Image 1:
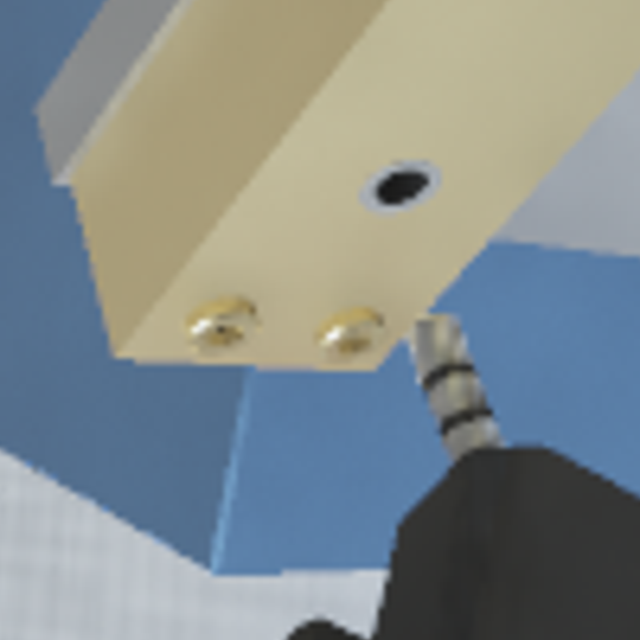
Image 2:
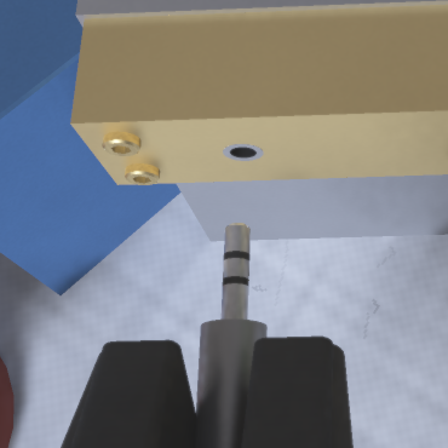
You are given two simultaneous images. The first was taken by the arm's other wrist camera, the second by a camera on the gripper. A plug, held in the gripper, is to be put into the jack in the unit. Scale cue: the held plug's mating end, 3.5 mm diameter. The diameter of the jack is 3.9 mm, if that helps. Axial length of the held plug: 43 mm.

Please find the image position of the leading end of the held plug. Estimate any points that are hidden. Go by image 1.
(429, 323)
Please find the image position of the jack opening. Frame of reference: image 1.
(400, 187)
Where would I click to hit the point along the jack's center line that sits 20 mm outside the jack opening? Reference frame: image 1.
(489, 426)
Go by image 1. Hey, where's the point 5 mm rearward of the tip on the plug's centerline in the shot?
(452, 386)
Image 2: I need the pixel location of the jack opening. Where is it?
(243, 152)
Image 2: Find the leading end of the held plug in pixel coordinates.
(237, 225)
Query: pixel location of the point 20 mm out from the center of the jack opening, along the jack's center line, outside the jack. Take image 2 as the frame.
(238, 286)
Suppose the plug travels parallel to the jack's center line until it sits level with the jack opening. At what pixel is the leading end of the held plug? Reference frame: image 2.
(240, 147)
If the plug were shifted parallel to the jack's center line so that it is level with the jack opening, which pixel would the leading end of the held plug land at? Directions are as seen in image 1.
(379, 184)
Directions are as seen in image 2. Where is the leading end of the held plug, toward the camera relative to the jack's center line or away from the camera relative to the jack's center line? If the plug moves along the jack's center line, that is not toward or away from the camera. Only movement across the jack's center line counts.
Toward
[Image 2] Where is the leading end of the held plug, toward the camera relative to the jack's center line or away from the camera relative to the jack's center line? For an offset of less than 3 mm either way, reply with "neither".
neither
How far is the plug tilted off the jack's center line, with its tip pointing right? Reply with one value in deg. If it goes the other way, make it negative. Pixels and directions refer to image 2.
0
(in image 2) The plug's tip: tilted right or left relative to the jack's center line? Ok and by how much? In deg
0°
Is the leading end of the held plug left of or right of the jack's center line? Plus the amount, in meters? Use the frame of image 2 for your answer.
0.000 m
